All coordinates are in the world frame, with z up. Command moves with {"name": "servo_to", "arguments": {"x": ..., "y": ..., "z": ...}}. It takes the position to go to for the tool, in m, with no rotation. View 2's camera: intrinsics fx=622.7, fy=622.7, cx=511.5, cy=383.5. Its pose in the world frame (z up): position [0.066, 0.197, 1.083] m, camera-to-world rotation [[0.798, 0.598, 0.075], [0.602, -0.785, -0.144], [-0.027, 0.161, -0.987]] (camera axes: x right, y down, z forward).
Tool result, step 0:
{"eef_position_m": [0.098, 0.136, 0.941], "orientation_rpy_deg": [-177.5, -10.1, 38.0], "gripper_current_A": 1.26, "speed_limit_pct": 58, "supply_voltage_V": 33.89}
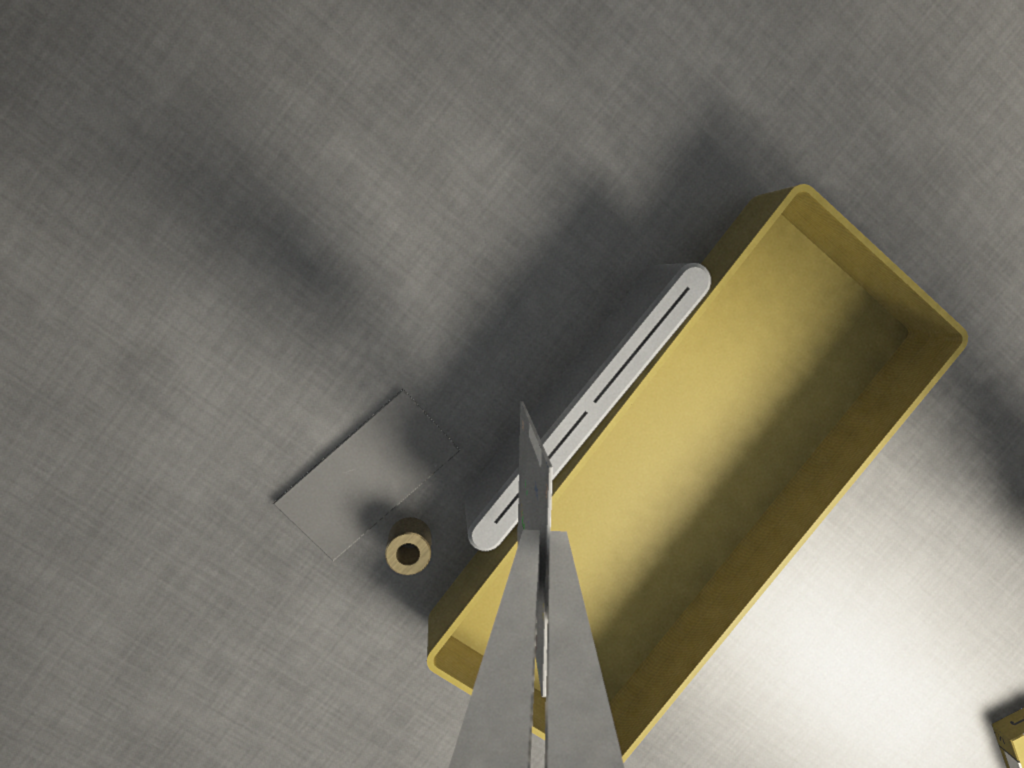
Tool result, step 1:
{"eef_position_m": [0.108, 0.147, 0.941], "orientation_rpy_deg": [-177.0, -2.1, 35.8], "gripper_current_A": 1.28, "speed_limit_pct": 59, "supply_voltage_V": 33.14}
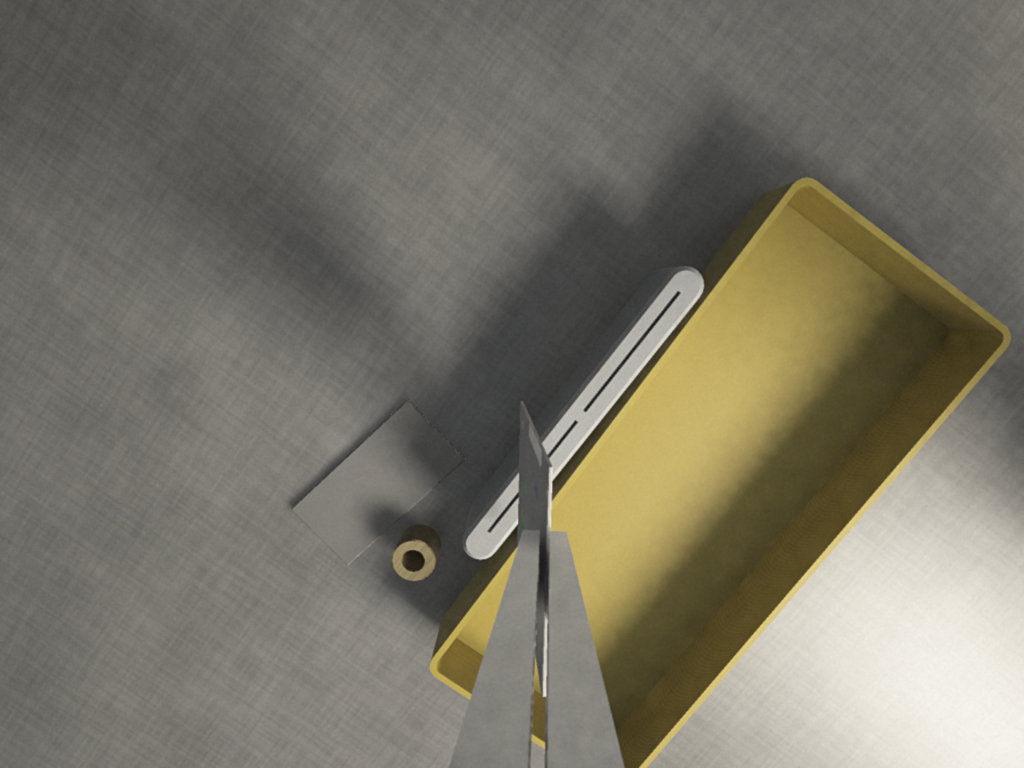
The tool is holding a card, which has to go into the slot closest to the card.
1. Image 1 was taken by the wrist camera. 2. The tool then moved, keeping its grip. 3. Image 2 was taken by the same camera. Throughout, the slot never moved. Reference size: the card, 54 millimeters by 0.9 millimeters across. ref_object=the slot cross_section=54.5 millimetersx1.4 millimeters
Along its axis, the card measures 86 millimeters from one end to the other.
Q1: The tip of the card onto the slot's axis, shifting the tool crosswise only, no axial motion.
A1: {"name": "servo_to", "arguments": {"x": 0.114, "y": 0.147, "z": 0.941}}
